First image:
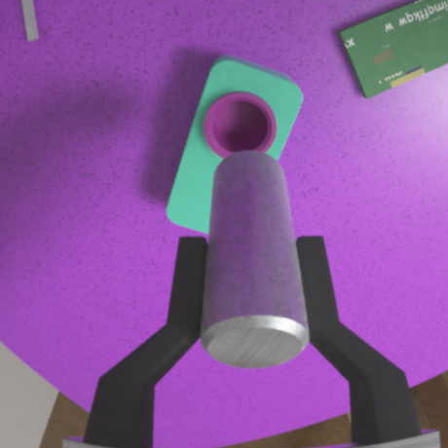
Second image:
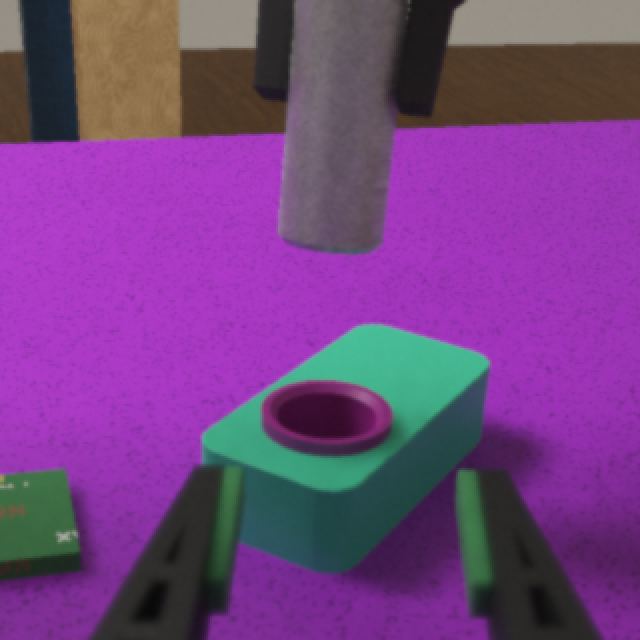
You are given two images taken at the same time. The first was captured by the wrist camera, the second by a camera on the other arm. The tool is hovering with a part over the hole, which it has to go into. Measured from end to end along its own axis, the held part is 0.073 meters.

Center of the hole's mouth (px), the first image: [240, 128]
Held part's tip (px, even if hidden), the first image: [248, 177]
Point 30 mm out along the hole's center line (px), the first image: [241, 149]
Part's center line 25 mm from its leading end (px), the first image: [250, 221]
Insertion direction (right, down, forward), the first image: [0.00, -0.44, 0.90]
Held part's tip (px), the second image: [329, 245]
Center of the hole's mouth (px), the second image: [327, 410]
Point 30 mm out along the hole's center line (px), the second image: [332, 312]
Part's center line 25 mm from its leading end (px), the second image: [338, 148]
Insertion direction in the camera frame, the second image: [-0.06, 0.84, 0.53]
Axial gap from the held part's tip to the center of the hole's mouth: 46 mm
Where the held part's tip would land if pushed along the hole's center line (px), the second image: [322, 399]
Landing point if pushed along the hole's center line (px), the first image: [245, 139]

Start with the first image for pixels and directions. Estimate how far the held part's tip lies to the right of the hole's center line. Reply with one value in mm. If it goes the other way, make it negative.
2

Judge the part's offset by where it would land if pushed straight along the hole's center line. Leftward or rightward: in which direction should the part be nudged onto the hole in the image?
Leftward

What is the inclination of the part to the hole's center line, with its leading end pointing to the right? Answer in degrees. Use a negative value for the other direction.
1

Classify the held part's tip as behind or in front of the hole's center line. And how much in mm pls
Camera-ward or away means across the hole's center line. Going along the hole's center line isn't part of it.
Behind, 6 mm

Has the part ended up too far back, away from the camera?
Yes

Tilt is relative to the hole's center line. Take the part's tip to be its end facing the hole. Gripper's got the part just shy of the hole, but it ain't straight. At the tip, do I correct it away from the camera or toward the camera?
Away

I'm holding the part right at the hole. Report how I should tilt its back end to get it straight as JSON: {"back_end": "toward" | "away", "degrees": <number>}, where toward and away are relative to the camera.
{"back_end": "toward", "degrees": 11}
